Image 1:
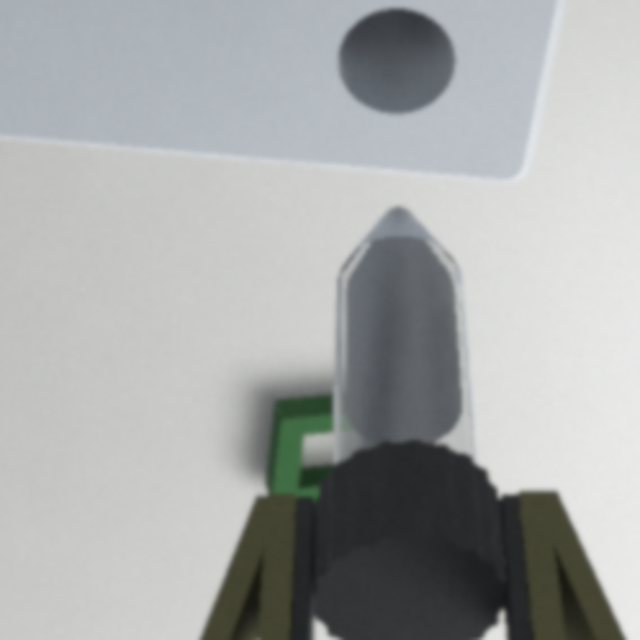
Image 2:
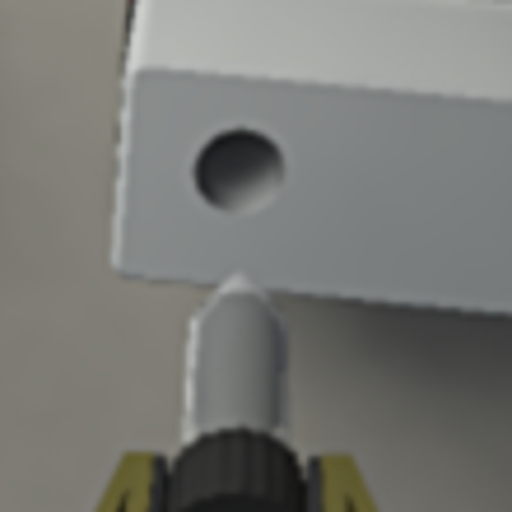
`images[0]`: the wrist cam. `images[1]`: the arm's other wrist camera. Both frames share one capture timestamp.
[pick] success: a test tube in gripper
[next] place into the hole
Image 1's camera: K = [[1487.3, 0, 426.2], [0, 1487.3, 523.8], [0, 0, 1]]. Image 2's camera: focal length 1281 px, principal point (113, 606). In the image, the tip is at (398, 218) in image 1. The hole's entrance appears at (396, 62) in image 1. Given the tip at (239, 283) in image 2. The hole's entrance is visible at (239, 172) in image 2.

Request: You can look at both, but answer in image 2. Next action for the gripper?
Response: It's lined up and straight, so slide it straight in.
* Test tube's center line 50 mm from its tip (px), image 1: (408, 551)
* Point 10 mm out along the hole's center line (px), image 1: (398, 105)
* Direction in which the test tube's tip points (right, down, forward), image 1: [-0.03, -0.74, 0.67]
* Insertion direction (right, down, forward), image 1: [-0.03, -0.74, 0.67]
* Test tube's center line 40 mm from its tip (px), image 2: (236, 458)
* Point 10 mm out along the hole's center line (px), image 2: (238, 203)
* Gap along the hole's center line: 33.1 mm
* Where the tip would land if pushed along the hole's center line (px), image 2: (241, 172)
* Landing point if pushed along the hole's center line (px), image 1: (393, 62)
